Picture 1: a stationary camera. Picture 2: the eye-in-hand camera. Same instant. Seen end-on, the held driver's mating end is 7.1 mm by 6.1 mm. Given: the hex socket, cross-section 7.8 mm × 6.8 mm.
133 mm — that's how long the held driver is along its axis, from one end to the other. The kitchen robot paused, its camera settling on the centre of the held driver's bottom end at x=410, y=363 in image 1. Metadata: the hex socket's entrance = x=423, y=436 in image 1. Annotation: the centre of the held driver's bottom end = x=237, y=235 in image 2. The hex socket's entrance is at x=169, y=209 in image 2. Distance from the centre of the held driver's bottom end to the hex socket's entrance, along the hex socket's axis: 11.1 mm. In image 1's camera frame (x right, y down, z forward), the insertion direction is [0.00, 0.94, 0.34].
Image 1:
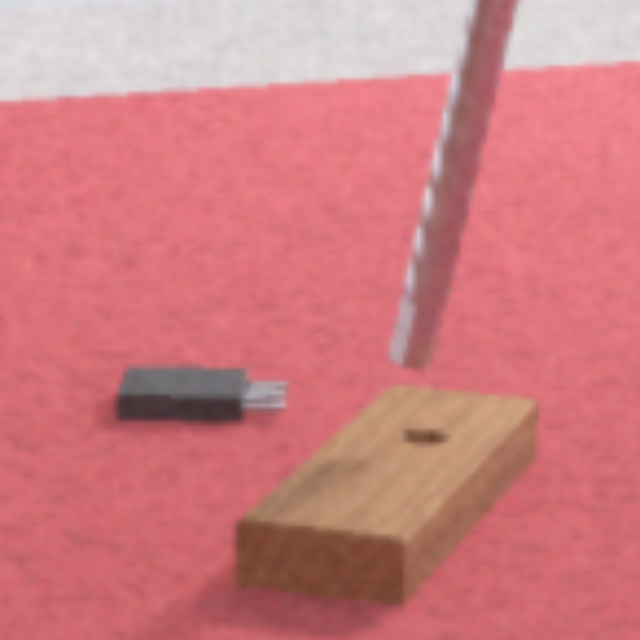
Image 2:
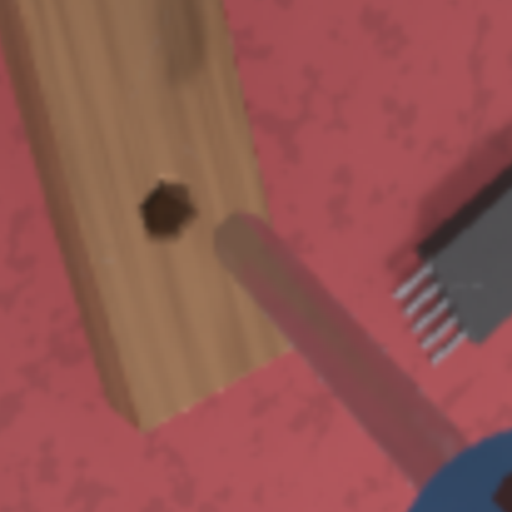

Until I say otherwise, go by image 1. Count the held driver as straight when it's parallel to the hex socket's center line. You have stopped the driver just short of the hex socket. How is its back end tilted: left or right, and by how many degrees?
Right, 11°
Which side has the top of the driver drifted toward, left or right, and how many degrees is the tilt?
Right, 11°
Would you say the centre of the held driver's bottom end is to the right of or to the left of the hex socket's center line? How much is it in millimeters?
2.4 mm left
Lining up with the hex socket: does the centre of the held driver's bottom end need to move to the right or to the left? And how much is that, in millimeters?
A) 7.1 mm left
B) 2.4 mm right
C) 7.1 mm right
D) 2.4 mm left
B
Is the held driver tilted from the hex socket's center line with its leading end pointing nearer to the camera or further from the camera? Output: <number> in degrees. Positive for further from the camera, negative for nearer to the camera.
2
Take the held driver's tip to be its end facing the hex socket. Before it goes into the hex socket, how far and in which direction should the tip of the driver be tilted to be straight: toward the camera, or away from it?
2° toward the camera
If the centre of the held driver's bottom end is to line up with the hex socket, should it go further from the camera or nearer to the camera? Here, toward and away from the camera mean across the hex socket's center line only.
nearer
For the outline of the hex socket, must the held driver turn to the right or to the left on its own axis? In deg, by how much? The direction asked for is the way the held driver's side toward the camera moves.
6° right
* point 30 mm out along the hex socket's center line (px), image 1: x=429, y=245
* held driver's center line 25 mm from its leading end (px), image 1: x=446, y=207
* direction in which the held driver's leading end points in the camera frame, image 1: [-0.18, 0.91, 0.38]
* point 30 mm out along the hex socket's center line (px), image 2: x=305, y=294
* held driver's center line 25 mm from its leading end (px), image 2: x=321, y=330
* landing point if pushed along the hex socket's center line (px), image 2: x=189, y=206
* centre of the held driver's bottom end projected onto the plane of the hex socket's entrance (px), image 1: x=407, y=433
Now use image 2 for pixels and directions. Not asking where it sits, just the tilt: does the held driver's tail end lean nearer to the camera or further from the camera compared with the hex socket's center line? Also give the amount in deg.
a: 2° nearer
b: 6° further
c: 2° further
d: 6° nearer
d
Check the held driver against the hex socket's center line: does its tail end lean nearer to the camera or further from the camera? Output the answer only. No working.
nearer
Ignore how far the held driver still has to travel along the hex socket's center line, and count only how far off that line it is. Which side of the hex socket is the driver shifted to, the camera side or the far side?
The far side, 2.4 mm.
